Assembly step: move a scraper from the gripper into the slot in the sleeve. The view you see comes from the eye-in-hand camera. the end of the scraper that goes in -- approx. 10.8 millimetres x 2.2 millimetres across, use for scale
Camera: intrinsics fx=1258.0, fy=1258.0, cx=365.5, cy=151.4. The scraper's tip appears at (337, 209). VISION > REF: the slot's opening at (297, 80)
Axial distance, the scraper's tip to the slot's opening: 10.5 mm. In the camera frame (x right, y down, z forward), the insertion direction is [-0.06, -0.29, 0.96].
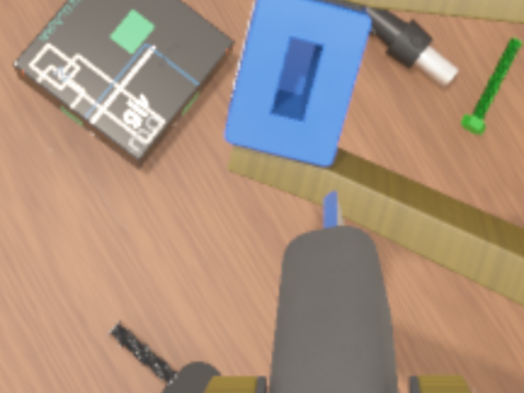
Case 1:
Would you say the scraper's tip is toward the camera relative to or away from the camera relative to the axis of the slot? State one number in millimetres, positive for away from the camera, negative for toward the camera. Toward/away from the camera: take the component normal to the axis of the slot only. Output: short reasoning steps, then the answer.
Tip at (337, 209), slot at (297, 80)
Gap along the axis ≈ 10.5 mm
Pushed straight in, it lands at (335, 190)
Its miss has a component of 112.9 px away from the camera
Scale that way ≈ 5.3 px/mm
Offset = 112.9 / 5.3 = 21.3 mm
Answer: +21.3
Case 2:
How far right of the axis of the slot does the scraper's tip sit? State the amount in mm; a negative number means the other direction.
+5.3
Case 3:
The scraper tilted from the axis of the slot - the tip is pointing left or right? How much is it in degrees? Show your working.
Tip at (337, 209)
50 mm back along its center line: (337, 334)
If it were straight, that would be at (351, 330)
The difference has a component of 14.1 px left
At about 7.25 px/mm, that's 14.1 / 7.25 = 1.9 mm
Its tail end leans asin(1.9 / 50) = 2° that way, so its tip points right
Answer: 2° right
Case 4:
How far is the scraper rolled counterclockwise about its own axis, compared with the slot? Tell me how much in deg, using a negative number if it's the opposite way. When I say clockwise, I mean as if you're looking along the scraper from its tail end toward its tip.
+27
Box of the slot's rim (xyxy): [271, 38, 323, 122]
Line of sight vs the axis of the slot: 14°
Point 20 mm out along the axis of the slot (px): (298, 109)
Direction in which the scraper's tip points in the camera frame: [-0.02, -0.30, 0.95]
